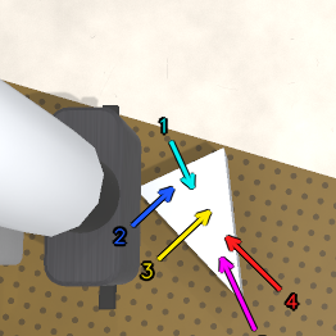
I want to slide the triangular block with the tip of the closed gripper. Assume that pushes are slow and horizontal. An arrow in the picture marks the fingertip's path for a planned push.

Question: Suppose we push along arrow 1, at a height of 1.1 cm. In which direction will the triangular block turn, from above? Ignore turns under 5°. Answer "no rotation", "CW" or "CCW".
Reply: no rotation
